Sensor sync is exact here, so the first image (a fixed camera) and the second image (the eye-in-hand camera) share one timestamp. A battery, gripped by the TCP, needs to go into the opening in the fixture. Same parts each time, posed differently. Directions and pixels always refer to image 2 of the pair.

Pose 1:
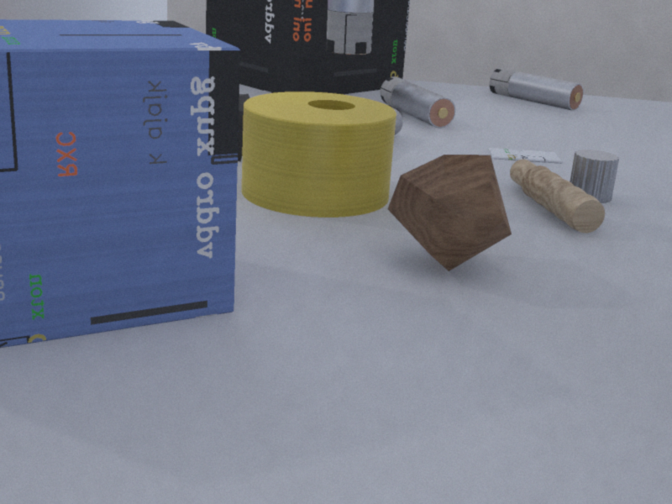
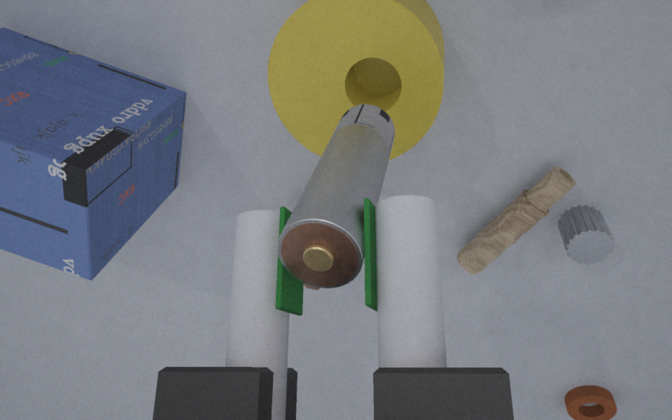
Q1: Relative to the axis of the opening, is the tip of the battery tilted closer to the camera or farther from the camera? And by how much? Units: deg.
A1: 1° farther
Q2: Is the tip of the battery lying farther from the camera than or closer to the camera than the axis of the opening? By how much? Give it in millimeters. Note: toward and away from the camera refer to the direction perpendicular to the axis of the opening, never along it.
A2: 6 mm farther
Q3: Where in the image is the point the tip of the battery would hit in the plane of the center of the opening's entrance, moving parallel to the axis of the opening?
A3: [375, 104]

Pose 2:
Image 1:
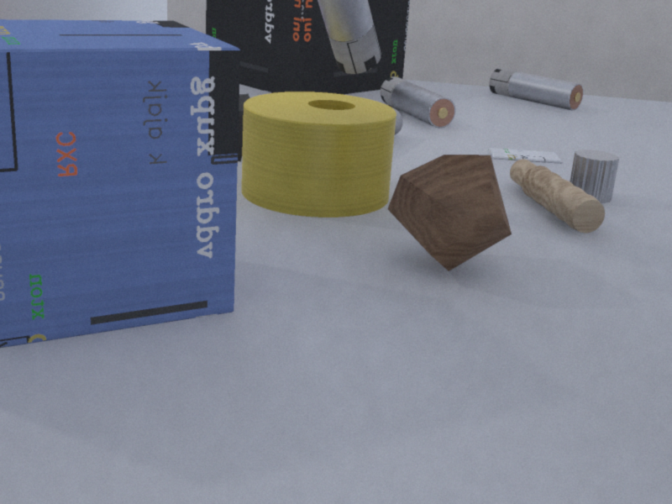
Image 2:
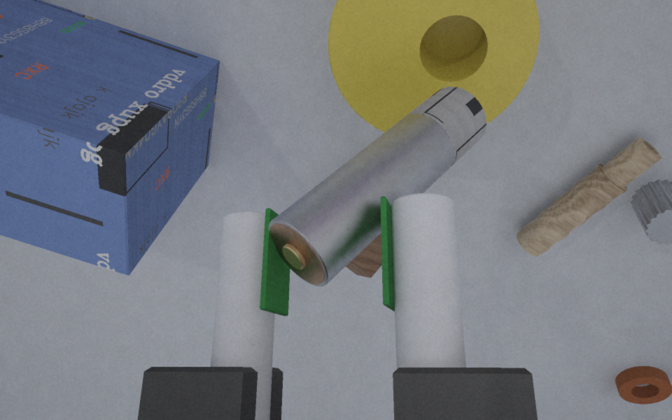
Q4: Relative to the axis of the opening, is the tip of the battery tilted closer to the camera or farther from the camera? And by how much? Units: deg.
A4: 2° closer
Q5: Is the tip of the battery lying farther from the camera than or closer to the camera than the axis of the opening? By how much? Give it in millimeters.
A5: 12 mm farther
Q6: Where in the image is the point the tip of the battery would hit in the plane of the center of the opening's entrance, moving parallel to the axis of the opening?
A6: [456, 87]

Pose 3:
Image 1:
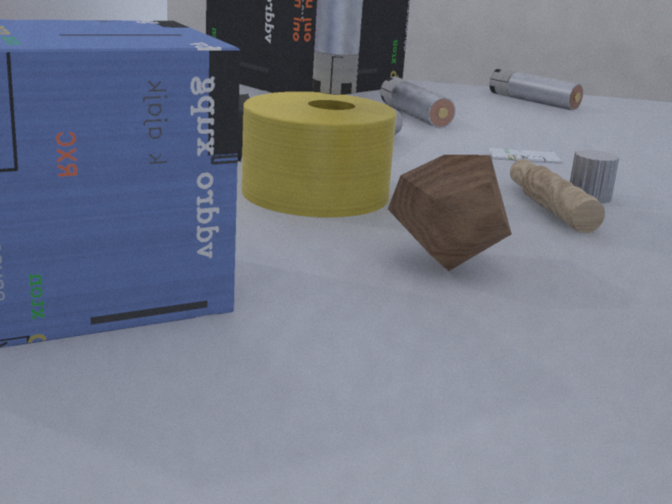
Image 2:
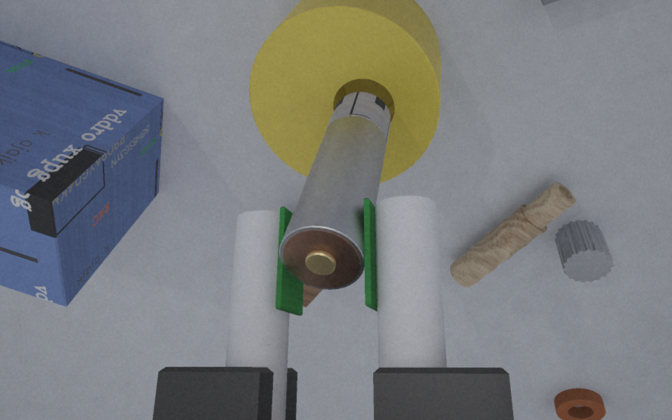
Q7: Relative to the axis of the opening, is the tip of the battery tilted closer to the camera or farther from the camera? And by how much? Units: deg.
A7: 0°
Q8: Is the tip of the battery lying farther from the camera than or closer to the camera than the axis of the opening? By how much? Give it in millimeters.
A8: 1 mm farther
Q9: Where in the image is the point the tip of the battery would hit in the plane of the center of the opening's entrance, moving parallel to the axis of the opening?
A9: [364, 110]

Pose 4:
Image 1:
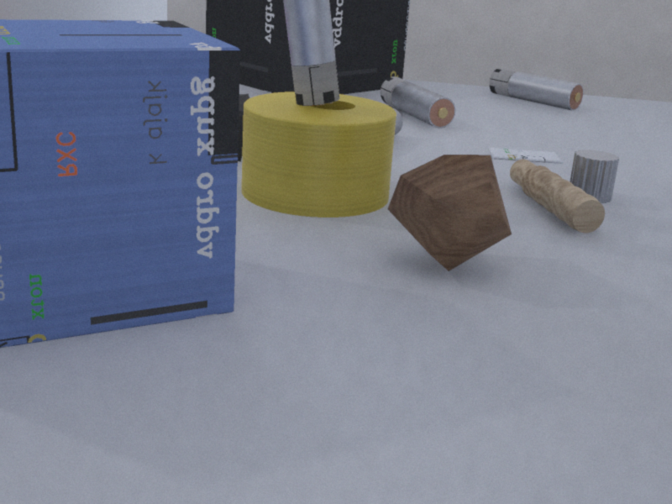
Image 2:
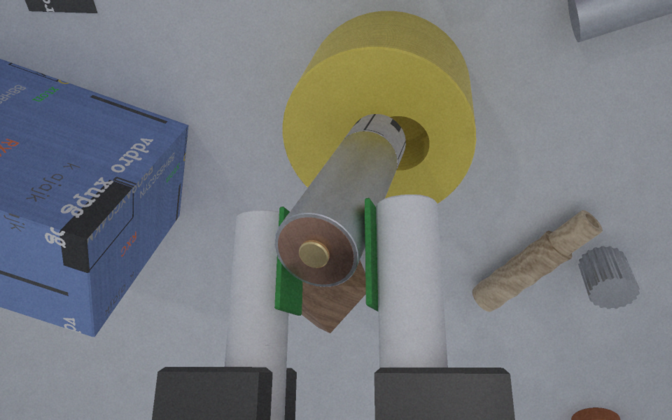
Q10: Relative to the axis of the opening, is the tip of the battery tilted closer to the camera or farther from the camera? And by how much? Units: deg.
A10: 8° farther
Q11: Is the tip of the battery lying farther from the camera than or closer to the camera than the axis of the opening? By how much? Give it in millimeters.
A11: 1 mm closer
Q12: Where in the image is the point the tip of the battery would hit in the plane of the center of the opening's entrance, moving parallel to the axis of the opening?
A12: [378, 138]
